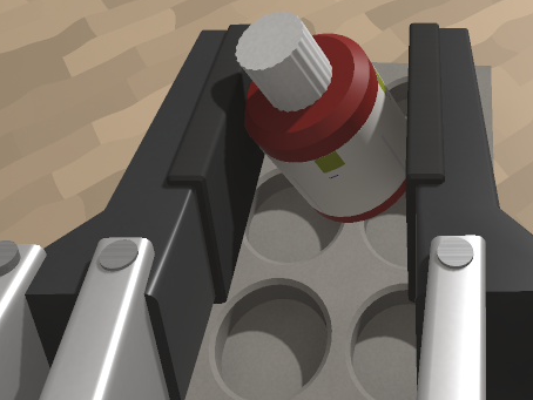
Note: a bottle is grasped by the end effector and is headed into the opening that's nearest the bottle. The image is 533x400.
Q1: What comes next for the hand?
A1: Tilt the bottle's rear end 18 deg right and 2 deg toward the camera, pivoting on its bottom. Move the bottle 6.3 mm right. Then guide it straight in.
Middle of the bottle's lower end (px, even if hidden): (364, 169)
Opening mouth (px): (406, 344)
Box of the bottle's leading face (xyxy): [317, 124, 412, 217]
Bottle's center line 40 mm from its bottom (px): (275, 48)
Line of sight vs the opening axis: 20 deg
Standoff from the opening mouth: 92.1 mm
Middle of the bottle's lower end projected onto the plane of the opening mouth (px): (383, 342)
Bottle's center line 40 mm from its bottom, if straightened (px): (350, 40)
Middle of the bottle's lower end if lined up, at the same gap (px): (396, 171)
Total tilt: 18 deg
